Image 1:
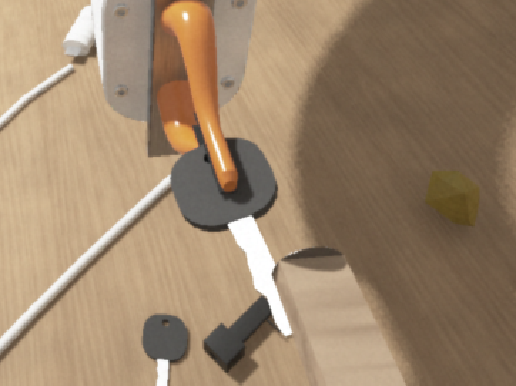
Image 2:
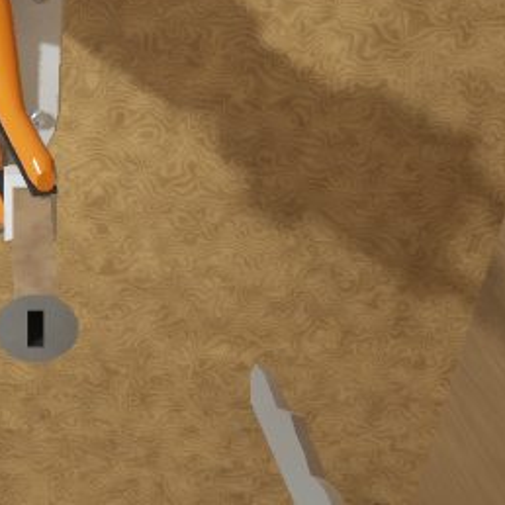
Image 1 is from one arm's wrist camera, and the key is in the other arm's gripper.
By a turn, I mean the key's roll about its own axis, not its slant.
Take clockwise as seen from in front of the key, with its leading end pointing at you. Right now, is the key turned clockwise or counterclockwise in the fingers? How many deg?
19 degrees counterclockwise

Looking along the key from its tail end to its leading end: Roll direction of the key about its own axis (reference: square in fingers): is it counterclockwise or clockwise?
Clockwise

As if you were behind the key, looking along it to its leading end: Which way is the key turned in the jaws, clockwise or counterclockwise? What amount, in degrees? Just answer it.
19 degrees clockwise

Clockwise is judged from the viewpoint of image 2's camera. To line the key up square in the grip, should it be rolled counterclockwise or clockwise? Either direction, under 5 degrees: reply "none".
Counterclockwise
